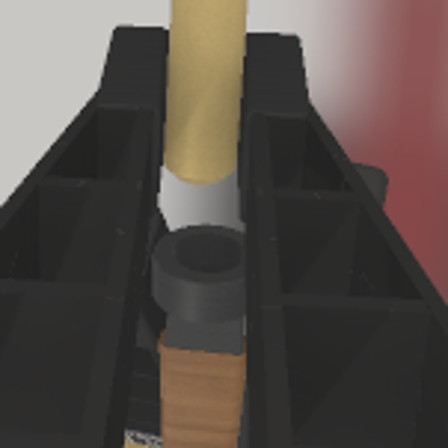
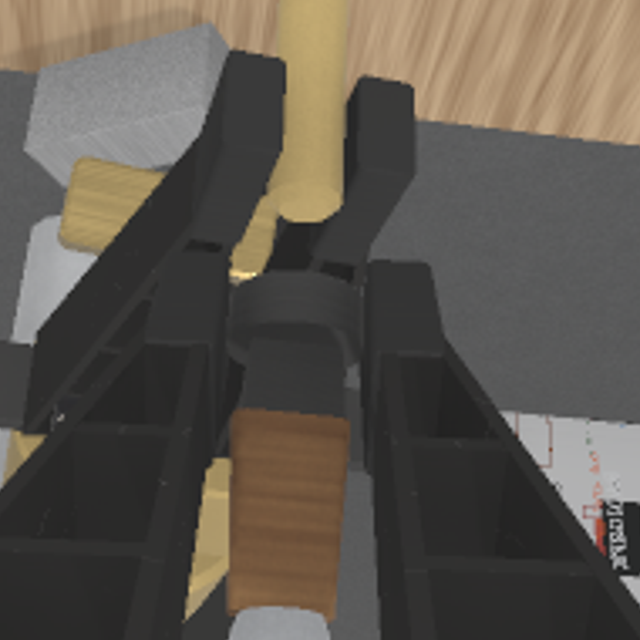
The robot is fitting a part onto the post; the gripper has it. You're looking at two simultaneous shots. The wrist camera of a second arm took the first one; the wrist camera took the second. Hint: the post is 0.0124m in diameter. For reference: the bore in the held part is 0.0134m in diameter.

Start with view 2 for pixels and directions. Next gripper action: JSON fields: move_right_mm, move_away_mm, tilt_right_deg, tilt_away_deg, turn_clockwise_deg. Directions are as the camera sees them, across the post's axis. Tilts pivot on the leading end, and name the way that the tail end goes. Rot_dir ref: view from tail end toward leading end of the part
{"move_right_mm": 0.5, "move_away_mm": 9.1, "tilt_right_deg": 0, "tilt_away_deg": 2, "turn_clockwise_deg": 0}
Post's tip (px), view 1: (199, 174)
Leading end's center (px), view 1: (208, 252)
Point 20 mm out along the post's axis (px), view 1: (193, 277)
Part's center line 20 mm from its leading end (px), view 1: (204, 343)
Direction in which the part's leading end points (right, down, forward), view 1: [0.04, -0.94, -0.34]
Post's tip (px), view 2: (304, 211)
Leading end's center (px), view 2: (297, 300)
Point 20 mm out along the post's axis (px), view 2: (299, 323)
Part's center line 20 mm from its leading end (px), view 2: (290, 425)
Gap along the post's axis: 19.9 mm
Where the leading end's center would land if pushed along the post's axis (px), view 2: (302, 184)
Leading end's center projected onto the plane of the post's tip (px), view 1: (215, 153)
